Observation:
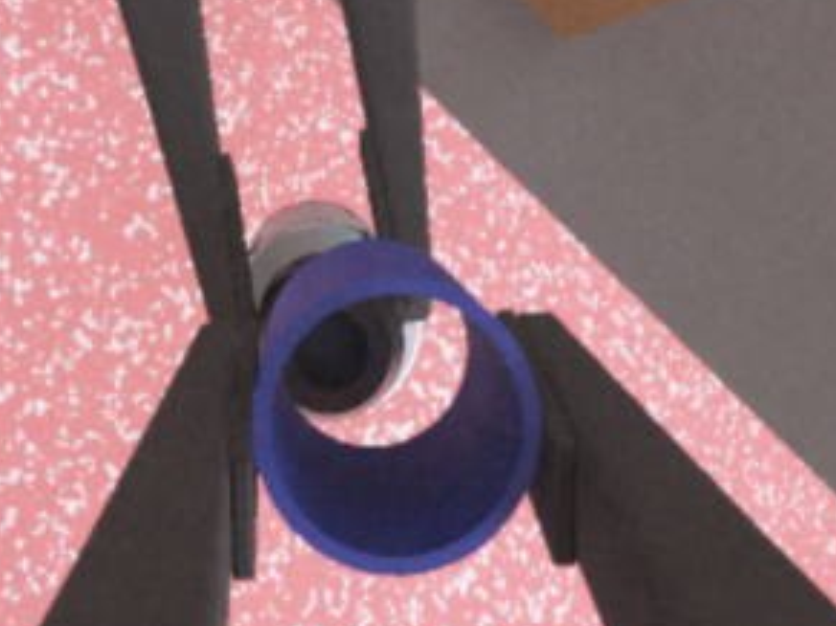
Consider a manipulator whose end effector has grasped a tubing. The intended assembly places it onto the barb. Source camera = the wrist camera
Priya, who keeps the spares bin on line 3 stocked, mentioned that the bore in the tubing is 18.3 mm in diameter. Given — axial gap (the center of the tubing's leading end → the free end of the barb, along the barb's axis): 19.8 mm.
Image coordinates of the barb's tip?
(330, 350)

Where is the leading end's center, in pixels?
(372, 347)

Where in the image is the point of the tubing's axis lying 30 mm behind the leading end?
(395, 420)

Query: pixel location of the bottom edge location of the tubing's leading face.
(372, 459)

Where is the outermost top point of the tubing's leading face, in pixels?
(372, 238)

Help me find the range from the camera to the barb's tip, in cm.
14.4 cm

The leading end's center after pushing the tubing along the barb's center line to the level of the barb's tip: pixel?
(361, 319)

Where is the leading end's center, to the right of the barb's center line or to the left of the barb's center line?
Right

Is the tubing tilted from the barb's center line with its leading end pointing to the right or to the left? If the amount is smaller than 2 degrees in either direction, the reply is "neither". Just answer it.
neither

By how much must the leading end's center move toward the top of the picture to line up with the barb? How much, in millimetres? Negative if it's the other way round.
-3.4

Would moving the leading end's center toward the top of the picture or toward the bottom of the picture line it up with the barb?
Down

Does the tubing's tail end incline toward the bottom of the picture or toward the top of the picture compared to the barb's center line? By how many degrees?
Down, 1 degree

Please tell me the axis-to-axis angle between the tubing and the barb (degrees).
1 degree
